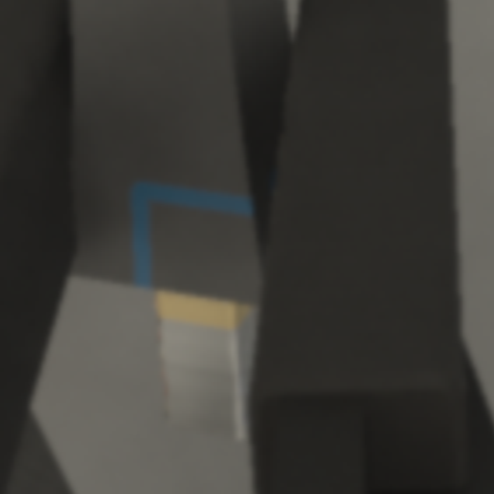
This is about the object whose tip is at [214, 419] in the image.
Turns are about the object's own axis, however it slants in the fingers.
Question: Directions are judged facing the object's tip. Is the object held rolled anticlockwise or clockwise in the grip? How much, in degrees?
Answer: anticlockwise, 20 degrees
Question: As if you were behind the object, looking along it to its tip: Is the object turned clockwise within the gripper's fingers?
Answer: yes
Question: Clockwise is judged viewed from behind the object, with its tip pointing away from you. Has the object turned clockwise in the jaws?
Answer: yes
